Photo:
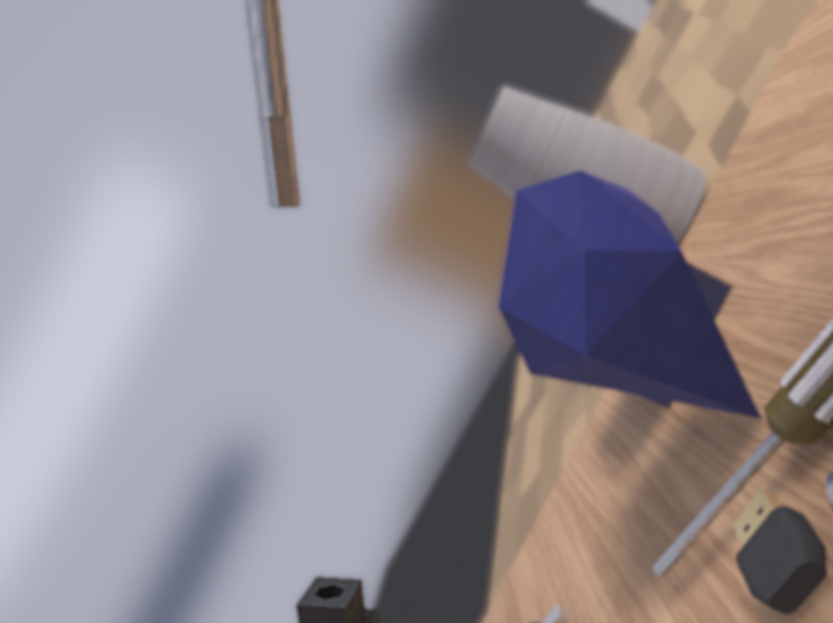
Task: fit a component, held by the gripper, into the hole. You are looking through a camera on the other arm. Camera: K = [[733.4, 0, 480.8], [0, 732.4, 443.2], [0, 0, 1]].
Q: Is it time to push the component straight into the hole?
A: Yes. It's lined up and straight, so slide it straight in.
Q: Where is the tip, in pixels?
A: [285, 207]
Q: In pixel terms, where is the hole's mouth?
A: [329, 591]
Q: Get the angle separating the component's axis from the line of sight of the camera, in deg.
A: 88°
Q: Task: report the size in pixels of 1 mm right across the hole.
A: 7.0
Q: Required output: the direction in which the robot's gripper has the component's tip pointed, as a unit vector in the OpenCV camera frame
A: [0.03, 0.94, 0.35]
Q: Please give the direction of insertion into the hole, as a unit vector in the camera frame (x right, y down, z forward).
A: [0.03, 0.94, 0.35]
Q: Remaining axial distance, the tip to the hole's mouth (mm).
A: 53 mm
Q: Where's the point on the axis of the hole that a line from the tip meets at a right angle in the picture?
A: [285, 207]
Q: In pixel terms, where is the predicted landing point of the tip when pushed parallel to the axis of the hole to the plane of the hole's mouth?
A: [329, 591]
